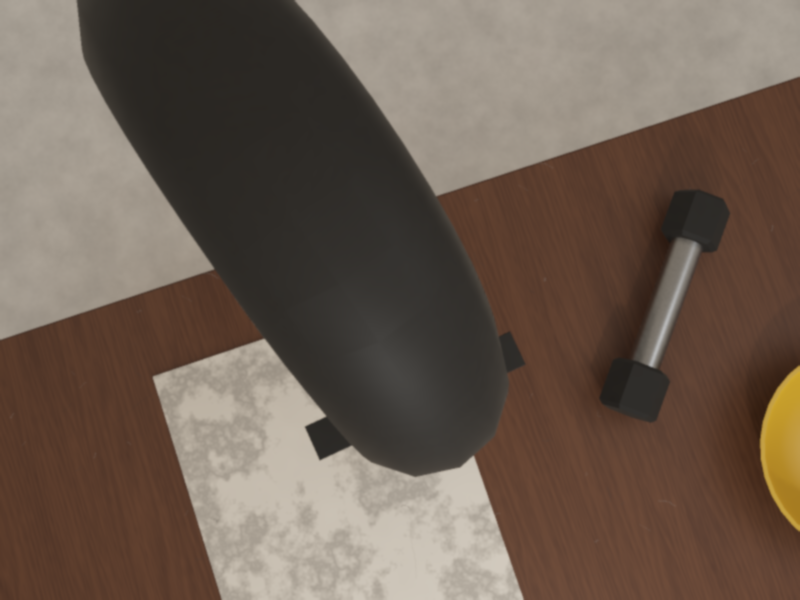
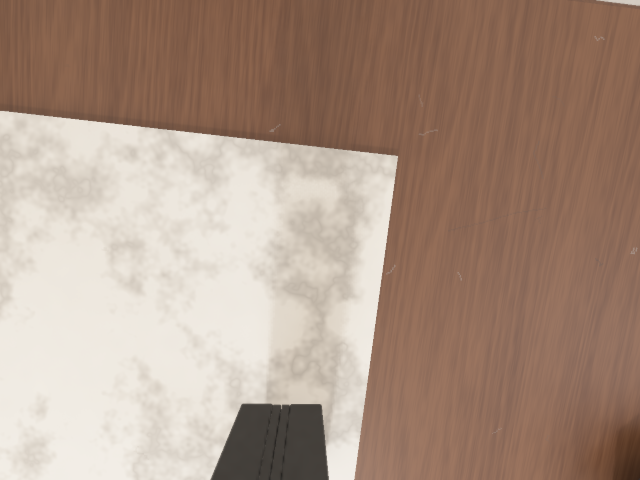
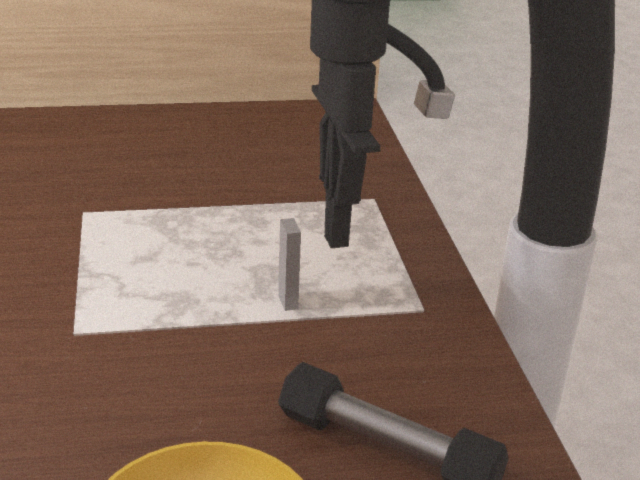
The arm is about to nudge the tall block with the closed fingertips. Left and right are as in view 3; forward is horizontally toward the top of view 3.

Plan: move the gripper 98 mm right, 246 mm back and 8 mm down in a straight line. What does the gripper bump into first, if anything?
Nothing
